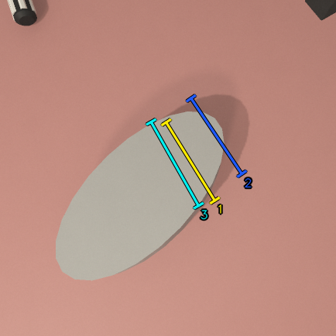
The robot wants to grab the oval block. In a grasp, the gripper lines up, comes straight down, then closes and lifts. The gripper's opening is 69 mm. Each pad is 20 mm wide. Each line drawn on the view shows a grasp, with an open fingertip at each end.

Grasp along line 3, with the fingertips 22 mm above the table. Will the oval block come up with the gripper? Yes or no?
No
